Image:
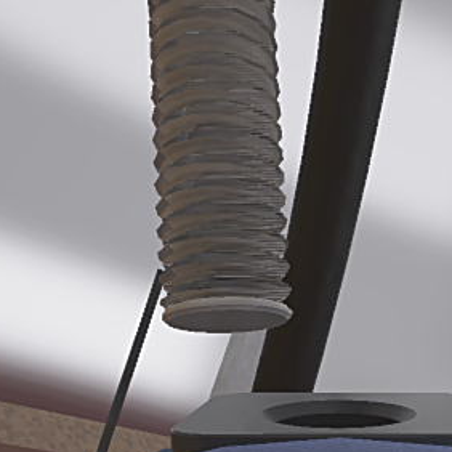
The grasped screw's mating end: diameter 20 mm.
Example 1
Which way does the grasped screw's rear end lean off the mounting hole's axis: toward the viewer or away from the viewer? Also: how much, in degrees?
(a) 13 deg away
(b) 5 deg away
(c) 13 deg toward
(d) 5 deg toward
a

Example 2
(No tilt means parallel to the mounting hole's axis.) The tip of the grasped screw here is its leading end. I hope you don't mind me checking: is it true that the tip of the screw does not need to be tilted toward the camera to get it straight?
Yes

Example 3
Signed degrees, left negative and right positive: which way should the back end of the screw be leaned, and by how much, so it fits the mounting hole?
+2°

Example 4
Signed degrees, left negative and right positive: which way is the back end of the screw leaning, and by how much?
-2°

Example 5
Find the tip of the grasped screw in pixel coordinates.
(228, 322)

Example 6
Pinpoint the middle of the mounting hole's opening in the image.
(338, 412)

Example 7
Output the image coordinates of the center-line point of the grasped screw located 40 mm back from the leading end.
(215, 71)

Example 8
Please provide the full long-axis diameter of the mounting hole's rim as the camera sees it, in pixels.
131 px

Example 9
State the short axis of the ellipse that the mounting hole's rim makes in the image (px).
24 px

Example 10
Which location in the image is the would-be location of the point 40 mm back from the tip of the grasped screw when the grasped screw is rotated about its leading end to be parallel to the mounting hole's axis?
(220, 40)

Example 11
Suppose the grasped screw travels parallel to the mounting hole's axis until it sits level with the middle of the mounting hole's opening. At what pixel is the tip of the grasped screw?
(230, 414)
